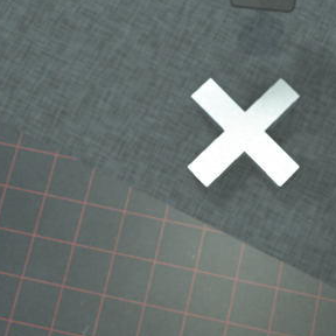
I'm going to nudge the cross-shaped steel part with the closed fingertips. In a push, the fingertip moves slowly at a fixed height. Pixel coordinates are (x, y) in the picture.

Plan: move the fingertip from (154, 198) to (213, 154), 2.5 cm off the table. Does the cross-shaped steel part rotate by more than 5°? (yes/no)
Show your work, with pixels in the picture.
In the picture, it goes mostly right.
The center of mass is at (244, 134).
The push's line passes through the center of mass.
Pushing right, through the center of mass, slides it with almost no turn.
Answer: no
